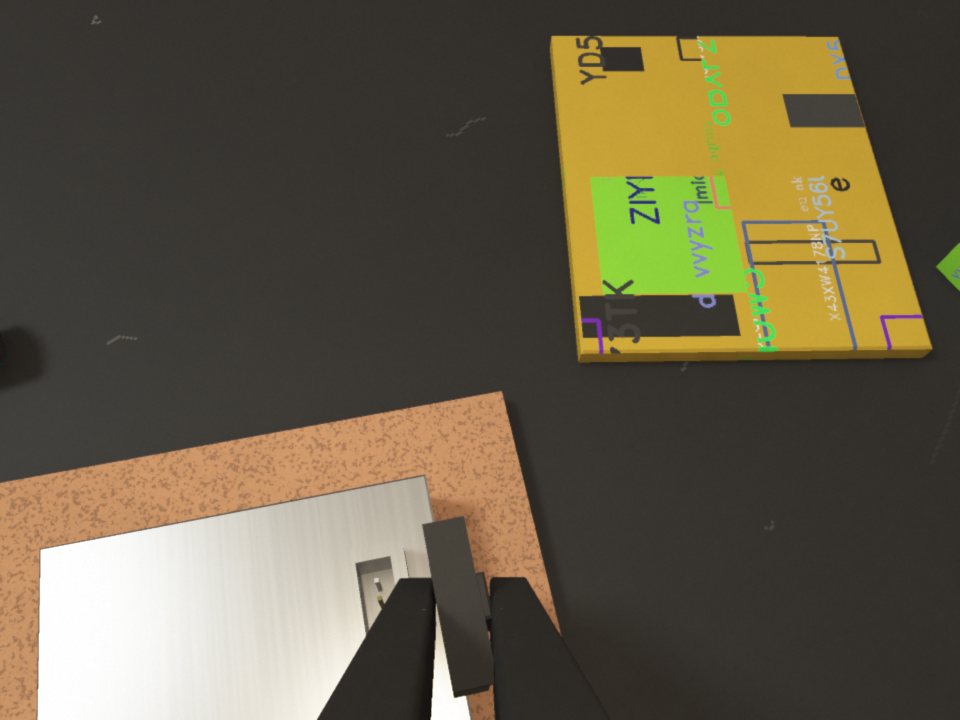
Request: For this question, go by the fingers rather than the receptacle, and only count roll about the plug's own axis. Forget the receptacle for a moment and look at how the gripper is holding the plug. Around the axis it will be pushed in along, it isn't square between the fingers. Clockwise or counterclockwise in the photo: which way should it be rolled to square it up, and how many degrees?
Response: clockwise, 11 degrees
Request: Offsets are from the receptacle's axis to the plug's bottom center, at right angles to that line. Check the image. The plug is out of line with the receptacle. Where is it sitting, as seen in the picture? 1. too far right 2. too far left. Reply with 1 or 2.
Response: 1
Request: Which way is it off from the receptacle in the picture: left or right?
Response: Right
